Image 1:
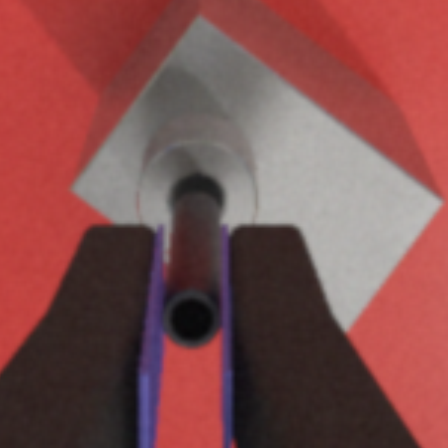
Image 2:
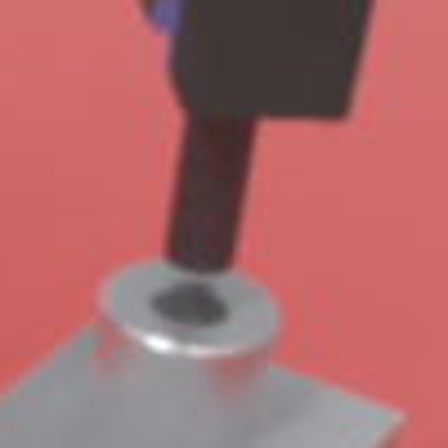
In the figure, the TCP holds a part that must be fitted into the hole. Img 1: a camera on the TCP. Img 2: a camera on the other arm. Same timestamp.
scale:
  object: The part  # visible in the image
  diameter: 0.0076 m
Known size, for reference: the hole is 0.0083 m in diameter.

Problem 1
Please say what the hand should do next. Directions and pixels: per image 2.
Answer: It's lined up and straight, so slide it straight in.

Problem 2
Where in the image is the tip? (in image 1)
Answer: (196, 217)

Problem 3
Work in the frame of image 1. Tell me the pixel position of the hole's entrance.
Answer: (197, 201)

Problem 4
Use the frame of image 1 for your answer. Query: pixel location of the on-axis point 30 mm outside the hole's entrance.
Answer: (192, 297)

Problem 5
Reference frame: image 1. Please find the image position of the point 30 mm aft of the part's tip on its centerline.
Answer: (191, 319)

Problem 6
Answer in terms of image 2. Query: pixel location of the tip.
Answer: (198, 256)

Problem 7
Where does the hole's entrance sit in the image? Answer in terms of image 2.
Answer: (190, 302)

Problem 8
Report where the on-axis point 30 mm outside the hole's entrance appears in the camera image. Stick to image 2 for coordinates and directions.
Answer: (234, 42)

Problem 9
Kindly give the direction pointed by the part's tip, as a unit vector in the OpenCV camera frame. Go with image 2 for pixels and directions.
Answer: [-0.08, 0.86, 0.51]

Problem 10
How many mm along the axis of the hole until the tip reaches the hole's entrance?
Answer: 6 mm

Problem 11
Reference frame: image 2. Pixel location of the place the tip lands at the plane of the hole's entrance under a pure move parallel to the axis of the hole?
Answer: (190, 302)

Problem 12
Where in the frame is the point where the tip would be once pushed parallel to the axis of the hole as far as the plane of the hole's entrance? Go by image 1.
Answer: (197, 201)
